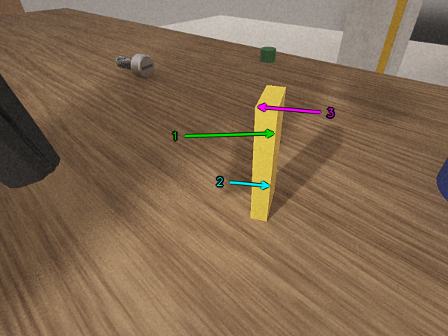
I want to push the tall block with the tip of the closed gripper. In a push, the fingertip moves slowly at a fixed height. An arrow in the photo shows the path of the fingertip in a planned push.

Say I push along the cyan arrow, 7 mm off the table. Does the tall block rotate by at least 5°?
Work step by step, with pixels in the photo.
The push goes from (230, 182) to (268, 185).
In the photo, it goes mostly right.
The center of mass is at (266, 158). Projected to the push's height, it's at (263, 198).
The push's line passes above the center of mass.
Pushing right, above the center of mass, turns it clockwise.
Answer: Yes.
